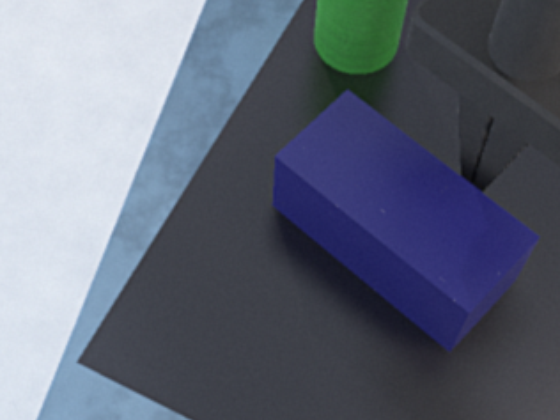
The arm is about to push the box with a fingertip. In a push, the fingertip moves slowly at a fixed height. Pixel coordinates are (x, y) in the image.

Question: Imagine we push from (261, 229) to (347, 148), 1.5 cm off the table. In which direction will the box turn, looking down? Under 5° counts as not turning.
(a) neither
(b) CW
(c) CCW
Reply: b
